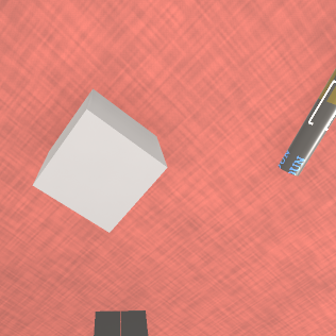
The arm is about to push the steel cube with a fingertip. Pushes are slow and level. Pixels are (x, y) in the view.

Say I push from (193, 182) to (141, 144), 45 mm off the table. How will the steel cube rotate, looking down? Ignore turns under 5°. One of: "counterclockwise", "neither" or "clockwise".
counterclockwise
